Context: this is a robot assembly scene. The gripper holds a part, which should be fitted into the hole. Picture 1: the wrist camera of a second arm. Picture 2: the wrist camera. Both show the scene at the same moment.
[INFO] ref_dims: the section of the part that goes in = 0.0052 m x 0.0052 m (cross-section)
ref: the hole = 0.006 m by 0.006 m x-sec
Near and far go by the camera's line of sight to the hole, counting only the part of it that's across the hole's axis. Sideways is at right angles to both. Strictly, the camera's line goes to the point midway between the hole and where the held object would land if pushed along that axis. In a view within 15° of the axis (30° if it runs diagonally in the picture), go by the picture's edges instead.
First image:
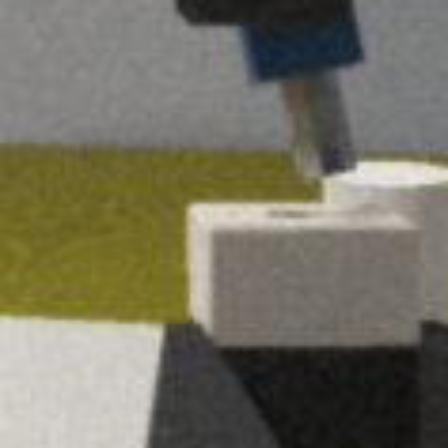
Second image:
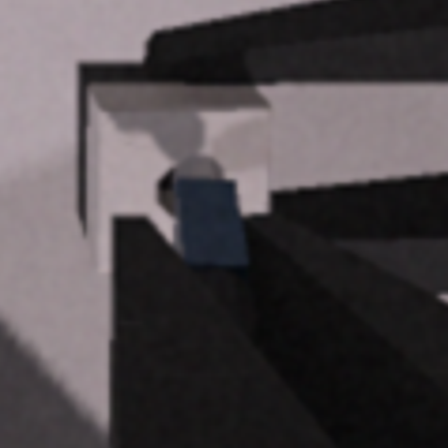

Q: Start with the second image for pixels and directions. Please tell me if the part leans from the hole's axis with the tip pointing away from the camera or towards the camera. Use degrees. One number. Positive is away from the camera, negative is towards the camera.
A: -7
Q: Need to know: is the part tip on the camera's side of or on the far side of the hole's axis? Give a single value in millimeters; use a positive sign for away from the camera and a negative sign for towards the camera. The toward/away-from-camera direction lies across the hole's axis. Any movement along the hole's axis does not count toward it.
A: -2.1
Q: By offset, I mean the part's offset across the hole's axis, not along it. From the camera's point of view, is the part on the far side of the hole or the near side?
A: The near side
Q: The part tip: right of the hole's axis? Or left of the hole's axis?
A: right
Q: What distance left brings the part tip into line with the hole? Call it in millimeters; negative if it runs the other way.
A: 2.2
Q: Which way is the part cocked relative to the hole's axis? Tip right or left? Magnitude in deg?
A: 11° right
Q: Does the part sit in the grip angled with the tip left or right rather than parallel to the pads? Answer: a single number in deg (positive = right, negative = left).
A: 7
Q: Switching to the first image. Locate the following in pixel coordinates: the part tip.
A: (329, 176)
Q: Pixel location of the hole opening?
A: (297, 213)
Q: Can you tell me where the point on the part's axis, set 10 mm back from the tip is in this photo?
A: (306, 74)
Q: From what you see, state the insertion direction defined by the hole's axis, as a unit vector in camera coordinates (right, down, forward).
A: [0.01, 1.00, 0.05]
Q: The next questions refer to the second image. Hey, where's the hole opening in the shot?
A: (184, 191)
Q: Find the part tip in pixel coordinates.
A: (198, 175)
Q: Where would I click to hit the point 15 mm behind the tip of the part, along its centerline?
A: (206, 249)
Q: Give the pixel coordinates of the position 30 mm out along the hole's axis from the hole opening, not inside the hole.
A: (238, 292)
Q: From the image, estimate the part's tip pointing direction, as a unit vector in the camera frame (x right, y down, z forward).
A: [0.09, -0.38, 0.92]
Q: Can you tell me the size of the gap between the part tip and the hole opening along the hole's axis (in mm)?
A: 3.7
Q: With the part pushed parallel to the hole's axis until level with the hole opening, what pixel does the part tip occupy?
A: (192, 165)
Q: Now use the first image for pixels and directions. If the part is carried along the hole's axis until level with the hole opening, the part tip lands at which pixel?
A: (329, 214)
